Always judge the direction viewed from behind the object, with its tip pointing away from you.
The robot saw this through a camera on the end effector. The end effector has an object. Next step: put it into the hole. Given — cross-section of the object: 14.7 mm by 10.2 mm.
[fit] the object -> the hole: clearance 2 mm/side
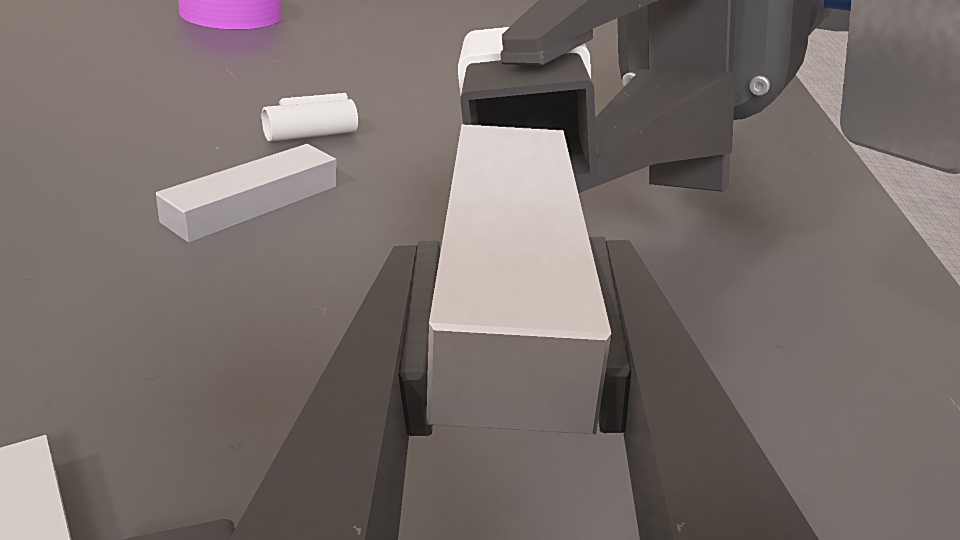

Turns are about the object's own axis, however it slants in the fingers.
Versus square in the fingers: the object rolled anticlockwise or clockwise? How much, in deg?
5 degrees clockwise
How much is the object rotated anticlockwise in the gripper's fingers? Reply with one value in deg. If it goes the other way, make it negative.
-5
